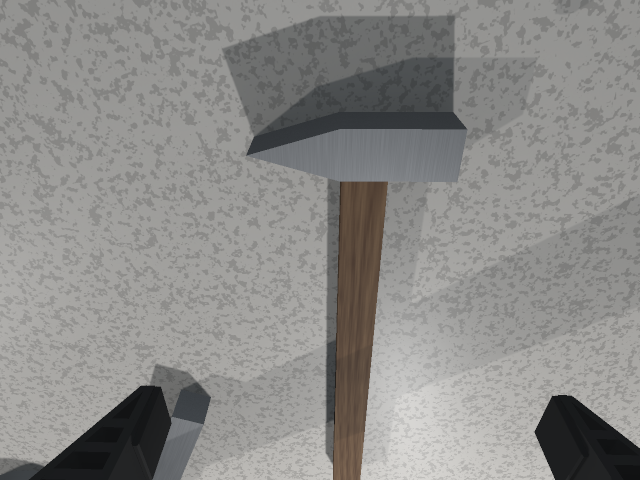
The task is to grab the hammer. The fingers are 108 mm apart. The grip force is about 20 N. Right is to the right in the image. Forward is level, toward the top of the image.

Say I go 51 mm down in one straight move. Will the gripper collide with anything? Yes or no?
No
